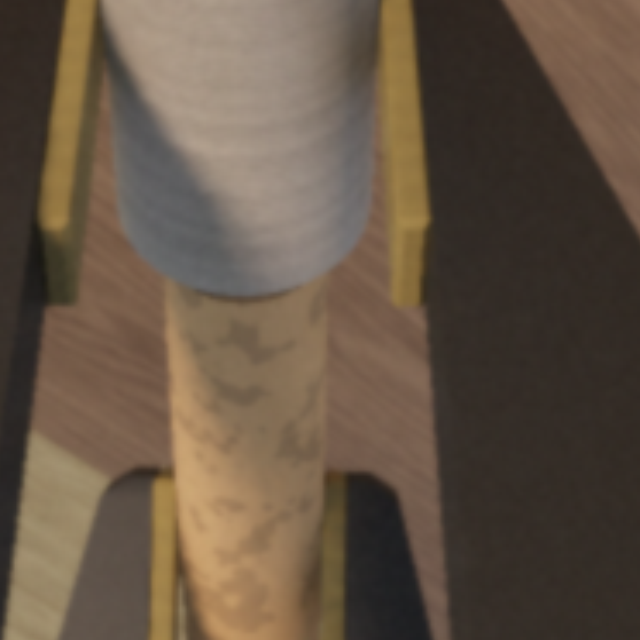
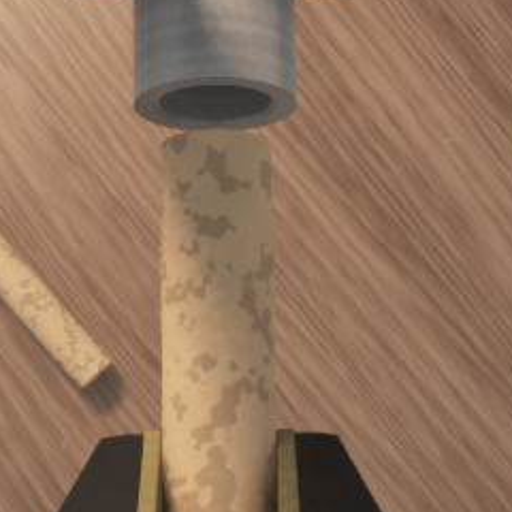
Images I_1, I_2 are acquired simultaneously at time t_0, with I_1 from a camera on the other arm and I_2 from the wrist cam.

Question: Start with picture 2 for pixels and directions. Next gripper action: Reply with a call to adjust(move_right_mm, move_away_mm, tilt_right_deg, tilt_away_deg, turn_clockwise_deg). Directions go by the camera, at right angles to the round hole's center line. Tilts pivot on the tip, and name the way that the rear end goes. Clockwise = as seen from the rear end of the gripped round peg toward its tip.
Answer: adjust(0.0, 0.0, 0, 0, 0)
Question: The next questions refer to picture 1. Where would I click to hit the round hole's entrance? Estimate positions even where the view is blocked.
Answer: (244, 193)
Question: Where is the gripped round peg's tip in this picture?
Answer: (245, 236)
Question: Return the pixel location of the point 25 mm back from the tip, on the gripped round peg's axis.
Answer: (248, 423)
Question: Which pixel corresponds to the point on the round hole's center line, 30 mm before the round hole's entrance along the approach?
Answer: (248, 422)
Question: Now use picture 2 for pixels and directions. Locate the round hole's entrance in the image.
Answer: (215, 106)
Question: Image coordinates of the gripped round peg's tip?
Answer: (215, 146)
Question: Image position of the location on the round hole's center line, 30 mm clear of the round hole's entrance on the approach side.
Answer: (218, 347)
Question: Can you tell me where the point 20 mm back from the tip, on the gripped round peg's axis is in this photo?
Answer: (217, 307)
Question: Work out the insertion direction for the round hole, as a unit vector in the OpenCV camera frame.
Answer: [-0.01, -0.99, 0.16]
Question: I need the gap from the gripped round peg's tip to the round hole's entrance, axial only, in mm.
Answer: 5.2
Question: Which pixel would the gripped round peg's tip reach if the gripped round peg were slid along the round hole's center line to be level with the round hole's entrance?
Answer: (215, 106)
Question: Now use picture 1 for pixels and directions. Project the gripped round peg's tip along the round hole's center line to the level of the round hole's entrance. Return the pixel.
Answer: (244, 193)
